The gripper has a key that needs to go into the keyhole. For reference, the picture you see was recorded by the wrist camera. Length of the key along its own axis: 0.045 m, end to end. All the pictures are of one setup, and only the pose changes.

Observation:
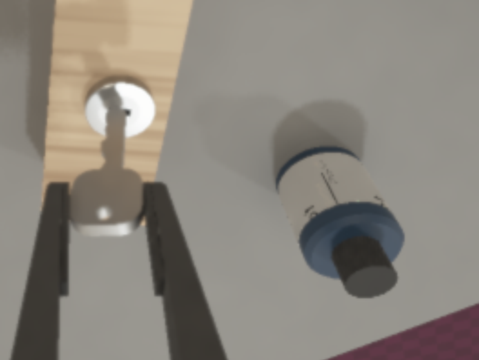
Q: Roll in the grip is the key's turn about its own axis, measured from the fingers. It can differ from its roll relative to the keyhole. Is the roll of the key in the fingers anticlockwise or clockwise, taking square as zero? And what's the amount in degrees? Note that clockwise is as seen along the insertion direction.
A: 11° anticlockwise
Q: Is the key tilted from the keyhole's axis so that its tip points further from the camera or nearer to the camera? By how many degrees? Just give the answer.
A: 0°
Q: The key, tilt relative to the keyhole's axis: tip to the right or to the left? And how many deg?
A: 7° right
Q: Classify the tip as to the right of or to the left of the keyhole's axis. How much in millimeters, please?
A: 1.2 mm left
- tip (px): x=115, y=109

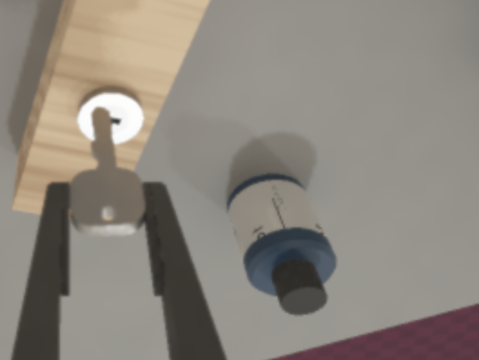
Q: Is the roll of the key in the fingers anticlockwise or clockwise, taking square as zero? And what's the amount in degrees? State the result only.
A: 3° anticlockwise
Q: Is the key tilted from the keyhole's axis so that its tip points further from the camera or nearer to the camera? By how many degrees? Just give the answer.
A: 1° nearer
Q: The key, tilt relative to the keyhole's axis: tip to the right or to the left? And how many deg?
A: 1° left
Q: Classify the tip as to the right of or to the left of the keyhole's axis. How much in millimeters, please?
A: 3.5 mm left
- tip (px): x=98, y=109

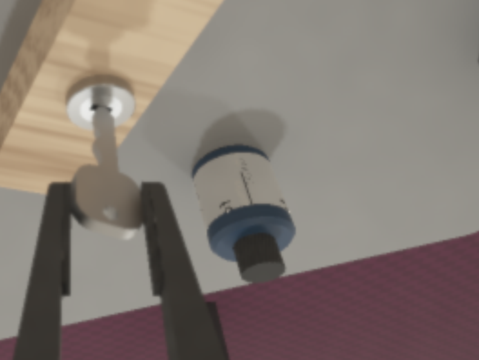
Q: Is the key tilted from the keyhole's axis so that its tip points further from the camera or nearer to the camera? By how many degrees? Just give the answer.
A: 11° further
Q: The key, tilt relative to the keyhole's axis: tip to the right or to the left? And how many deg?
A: 3° right
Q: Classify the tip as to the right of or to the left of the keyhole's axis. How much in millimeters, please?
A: 0.0 mm
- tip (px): x=101, y=110

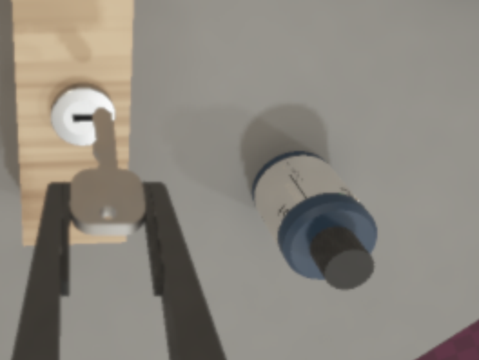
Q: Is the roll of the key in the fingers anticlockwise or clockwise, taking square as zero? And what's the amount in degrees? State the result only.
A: 0°
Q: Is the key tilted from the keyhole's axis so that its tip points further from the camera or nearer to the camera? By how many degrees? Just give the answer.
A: 11° nearer
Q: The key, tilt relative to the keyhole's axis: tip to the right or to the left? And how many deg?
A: 4° right
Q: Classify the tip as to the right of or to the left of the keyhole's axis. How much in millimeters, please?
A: 6.2 mm right
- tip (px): x=101, y=110

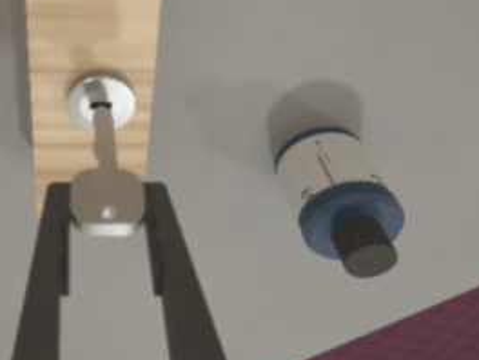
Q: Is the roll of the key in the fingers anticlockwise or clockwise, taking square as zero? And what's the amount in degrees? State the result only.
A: 0°
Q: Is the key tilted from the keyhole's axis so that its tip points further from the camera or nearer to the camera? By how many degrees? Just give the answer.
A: 0°
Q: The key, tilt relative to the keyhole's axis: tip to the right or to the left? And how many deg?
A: 0°
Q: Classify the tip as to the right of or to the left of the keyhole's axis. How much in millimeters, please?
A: 0.0 mm
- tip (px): x=101, y=110

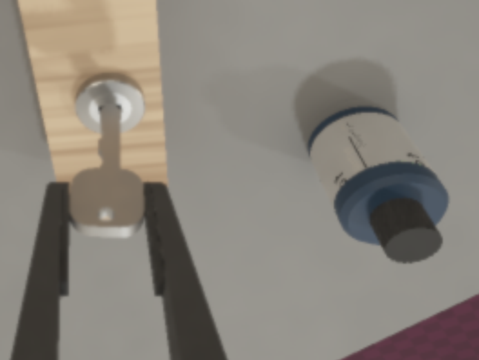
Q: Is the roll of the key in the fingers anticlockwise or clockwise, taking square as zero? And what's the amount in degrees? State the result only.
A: 2° anticlockwise
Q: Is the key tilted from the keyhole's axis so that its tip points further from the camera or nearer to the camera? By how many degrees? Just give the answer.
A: 2° nearer
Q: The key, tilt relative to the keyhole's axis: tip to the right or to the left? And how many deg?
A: 3° right
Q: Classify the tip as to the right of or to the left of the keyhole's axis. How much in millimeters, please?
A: 0.1 mm left
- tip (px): x=109, y=106

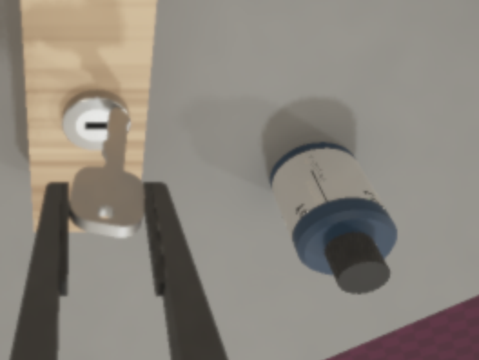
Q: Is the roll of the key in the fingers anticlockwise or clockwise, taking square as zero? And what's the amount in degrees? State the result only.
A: 5° clockwise
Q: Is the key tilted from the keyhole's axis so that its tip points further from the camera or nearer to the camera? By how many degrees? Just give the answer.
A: 1° further
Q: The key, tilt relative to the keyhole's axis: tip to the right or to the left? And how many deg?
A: 8° right
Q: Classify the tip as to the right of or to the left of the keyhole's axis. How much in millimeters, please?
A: 7.0 mm right
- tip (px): x=117, y=111

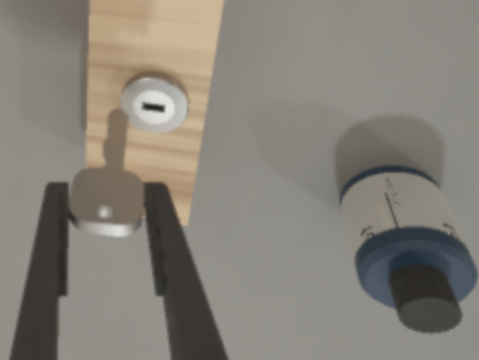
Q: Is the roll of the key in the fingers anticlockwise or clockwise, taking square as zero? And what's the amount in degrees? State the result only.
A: 0°
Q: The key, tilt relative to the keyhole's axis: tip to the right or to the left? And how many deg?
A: 4° left
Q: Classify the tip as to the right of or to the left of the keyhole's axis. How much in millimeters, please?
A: 10.6 mm left
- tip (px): x=117, y=111
